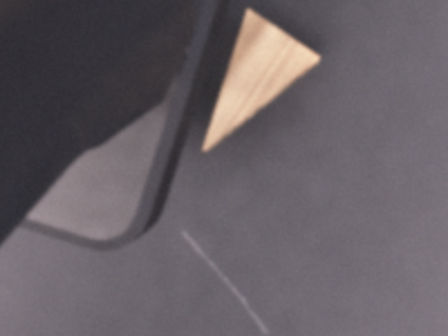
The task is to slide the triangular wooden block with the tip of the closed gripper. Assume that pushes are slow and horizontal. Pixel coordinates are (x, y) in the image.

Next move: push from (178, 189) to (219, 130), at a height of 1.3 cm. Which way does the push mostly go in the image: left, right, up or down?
up

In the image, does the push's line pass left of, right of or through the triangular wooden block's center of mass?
Through it

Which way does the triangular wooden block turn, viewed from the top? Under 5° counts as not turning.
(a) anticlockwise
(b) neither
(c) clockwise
b
